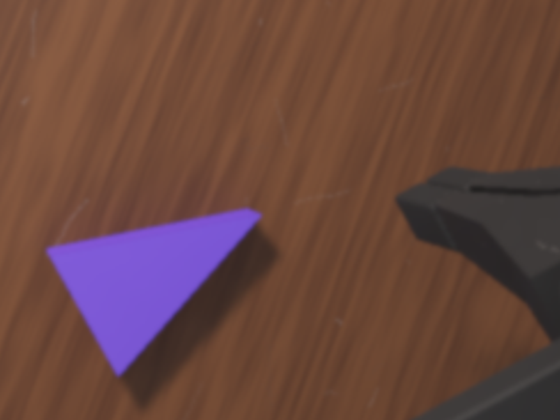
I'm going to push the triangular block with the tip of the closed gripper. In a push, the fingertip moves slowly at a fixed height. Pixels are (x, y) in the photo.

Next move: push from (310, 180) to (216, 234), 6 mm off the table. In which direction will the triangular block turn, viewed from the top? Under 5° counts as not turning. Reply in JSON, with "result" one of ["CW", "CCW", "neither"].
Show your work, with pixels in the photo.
In the photo, it goes mostly left.
The center of mass is at (139, 277).
The push's line passes through the center of mass.
Pushing left, through the center of mass, slides it with almost no turn.
Answer: {"result": "neither"}
